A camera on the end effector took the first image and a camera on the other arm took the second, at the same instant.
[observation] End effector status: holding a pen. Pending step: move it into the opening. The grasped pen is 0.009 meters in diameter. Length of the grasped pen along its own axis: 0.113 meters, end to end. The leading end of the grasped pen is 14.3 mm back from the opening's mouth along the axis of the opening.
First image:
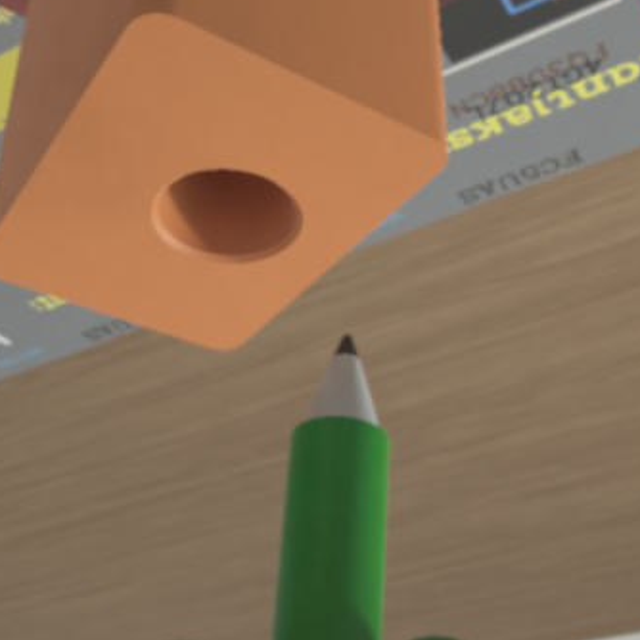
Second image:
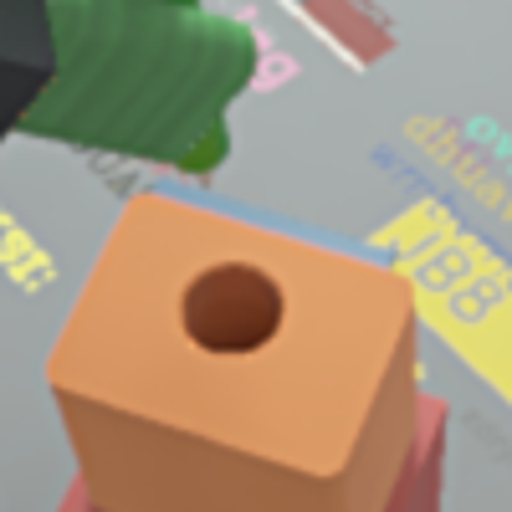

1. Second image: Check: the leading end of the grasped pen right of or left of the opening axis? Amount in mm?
left, 0.4 mm
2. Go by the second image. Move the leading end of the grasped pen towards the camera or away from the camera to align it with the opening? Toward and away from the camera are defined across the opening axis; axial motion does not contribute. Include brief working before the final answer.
The second image: leading end at (206, 184), opening at (231, 309)
The first image: leading end at (347, 336), opening at (227, 219)
Let g be the gap along the axis, d the offset away from the second image's camera, and s the offset to the right in the second image
s ≈ -0.4 mm
In the second image it looks 17.7 mm out along the axis: 0.48 g + 0.88 d = 17.7
In the first image it looks 10.4 mm out along the axis: 0.79 g - 0.05 d + 0.61 s = 10.4
Solving: g = 14.3 mm, d = 12.3 mm
Answer: towards
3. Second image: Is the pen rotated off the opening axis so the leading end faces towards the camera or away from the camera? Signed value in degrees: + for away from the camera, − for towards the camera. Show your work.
If it were straight, the pen would be seen about 32° from end-on
It's seen about 28° from end-on
Its back end leans 32 - 28 = 4° towards the camera, so its leading end points away from the camera
Answer: 4
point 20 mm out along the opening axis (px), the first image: (216, 388)
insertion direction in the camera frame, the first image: [0.02, -0.87, 0.49]
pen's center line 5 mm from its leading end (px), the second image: (202, 167)
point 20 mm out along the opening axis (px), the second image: (219, 238)
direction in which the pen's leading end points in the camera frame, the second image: [0.03, 0.43, 0.90]
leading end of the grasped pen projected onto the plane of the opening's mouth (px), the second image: (215, 235)
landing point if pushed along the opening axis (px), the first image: (346, 219)
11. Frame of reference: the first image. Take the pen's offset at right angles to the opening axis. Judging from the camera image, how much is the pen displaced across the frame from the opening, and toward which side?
12.3 mm toward the right
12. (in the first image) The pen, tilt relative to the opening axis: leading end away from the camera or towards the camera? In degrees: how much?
away, 2°
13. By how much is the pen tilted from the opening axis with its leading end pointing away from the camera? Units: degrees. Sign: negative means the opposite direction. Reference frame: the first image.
2
